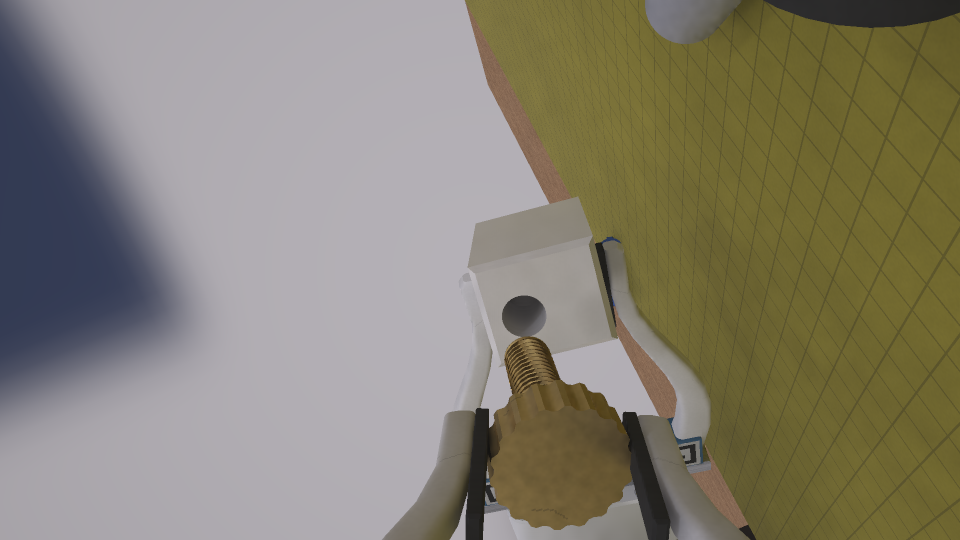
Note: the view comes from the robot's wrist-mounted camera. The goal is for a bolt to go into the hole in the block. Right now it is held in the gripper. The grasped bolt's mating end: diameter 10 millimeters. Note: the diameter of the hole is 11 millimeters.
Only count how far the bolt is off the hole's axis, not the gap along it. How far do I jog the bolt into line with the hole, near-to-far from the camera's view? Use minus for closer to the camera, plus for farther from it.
+2.4 mm
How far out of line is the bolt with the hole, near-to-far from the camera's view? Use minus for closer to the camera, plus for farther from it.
-2.4 mm
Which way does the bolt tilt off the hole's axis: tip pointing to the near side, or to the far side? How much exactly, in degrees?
near side, 4°
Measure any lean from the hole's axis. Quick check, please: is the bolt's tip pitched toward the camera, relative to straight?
Yes
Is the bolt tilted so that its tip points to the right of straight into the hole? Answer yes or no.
no
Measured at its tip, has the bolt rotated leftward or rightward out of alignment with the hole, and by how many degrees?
Leftward, 7°
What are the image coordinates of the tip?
(526, 356)
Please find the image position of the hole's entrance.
(524, 316)
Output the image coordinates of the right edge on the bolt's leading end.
(549, 354)
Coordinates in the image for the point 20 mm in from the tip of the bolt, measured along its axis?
(542, 405)
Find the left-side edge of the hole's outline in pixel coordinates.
(501, 317)
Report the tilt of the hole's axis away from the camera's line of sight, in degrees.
21°
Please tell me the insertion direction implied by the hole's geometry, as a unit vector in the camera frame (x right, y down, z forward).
[0.04, -0.30, 0.95]
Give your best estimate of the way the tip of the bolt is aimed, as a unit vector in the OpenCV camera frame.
[-0.09, -0.36, 0.93]
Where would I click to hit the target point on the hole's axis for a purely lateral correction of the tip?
(526, 366)
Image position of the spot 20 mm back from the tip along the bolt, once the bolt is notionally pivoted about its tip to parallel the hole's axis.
(528, 400)
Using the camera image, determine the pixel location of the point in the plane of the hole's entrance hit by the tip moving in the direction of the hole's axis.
(524, 307)
